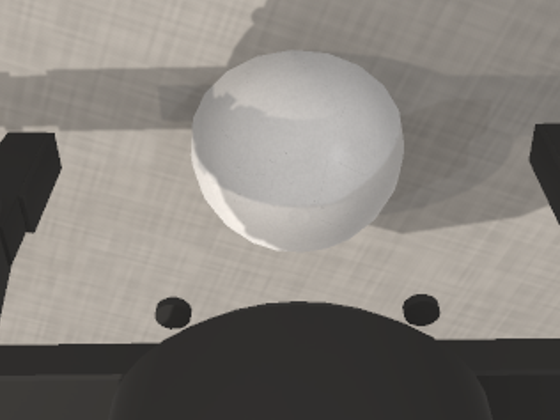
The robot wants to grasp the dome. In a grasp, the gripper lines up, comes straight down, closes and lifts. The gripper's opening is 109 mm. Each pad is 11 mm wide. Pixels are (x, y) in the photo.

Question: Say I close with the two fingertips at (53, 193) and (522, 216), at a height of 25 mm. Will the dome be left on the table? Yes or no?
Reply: Yes
